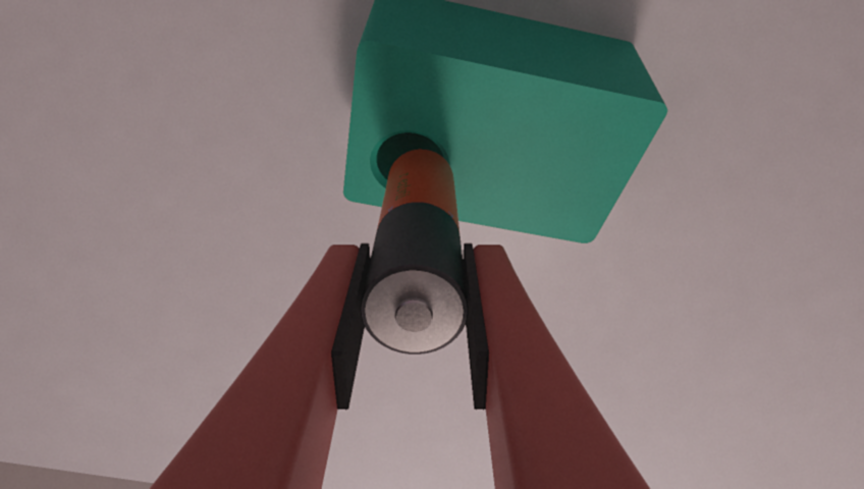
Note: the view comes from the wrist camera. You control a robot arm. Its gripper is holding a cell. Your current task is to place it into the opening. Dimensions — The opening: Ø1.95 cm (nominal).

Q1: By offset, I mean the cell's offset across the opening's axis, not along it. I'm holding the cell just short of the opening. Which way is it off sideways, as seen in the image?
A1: Right.

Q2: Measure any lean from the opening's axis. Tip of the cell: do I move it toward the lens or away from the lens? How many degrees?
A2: Toward the lens, 17°

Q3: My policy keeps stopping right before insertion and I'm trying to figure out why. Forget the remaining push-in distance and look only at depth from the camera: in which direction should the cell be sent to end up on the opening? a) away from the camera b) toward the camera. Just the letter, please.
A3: b

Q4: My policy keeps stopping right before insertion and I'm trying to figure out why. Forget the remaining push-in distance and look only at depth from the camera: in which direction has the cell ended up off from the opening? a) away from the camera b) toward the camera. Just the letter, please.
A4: a
